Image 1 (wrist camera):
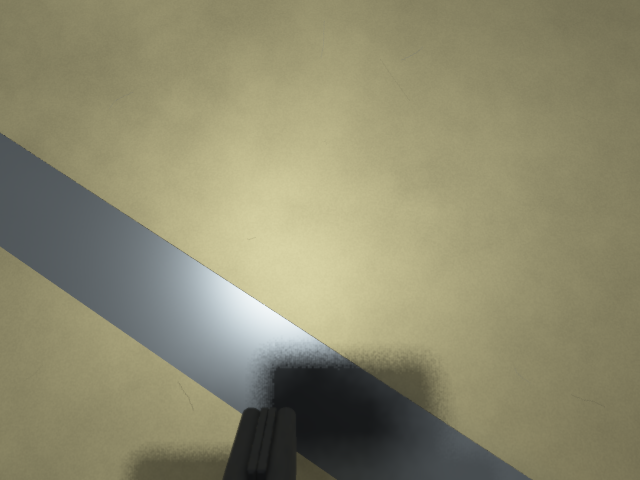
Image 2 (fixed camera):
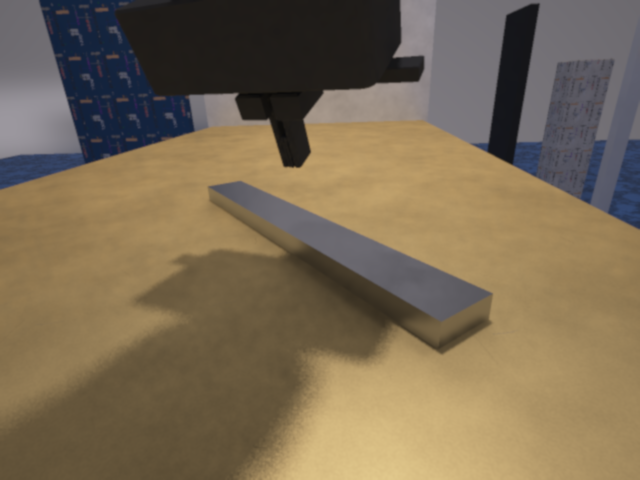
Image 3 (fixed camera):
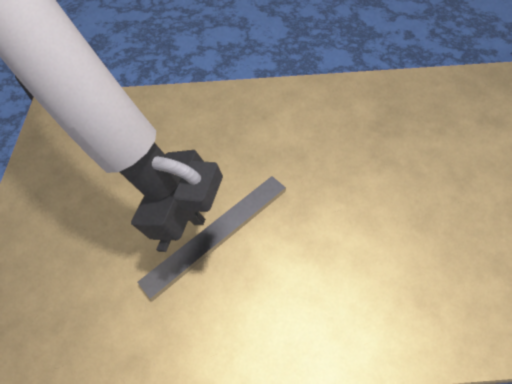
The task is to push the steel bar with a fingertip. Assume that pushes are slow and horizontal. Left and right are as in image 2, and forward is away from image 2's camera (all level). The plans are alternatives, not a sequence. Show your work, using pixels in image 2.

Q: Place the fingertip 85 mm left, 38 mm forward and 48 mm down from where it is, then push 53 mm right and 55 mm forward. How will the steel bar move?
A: Center of mass: (296, 228)
Path: (183, 222) to (269, 197)
Looking along the push, its line passes 71 mm left of the center of mass.
Pushing on the left turns it clockwise.
Answer: It slides, and turns clockwise by about 15° (seen from above).

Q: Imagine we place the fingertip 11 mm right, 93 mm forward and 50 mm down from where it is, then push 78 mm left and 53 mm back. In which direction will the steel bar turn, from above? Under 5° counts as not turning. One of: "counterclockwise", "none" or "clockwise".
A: Center of mass: (296, 228)
Path: (319, 198) to (210, 223)
Looking along the push, its line passes 52 mm right of the center of mass.
Pushing on the right turns it counterclockwise.
Answer: counterclockwise
